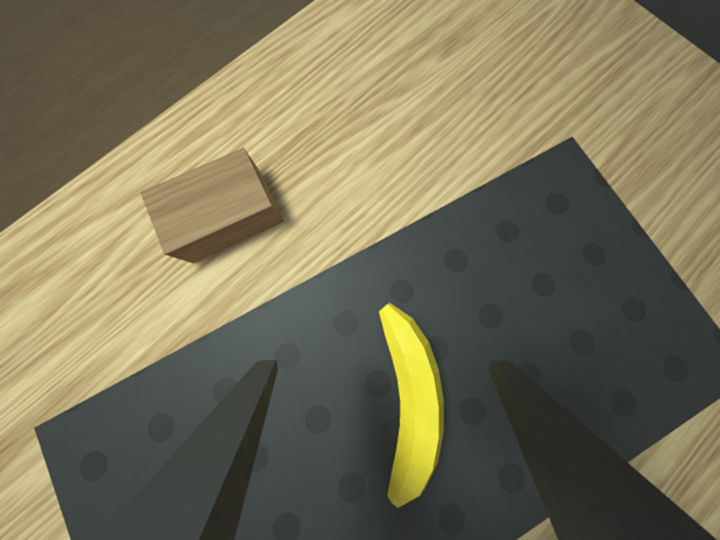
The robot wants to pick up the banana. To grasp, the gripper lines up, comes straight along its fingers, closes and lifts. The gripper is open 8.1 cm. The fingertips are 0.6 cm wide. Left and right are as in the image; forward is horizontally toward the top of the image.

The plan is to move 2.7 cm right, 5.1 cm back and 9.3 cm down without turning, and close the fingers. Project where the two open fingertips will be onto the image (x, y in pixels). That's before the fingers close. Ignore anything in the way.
[353, 416] and [469, 417]

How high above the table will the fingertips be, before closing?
0.9 cm

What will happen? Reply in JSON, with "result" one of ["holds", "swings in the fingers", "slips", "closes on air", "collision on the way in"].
{"result": "holds"}

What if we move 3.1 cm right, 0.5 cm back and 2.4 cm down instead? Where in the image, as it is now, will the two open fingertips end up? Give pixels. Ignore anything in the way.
[359, 365] and [532, 365]
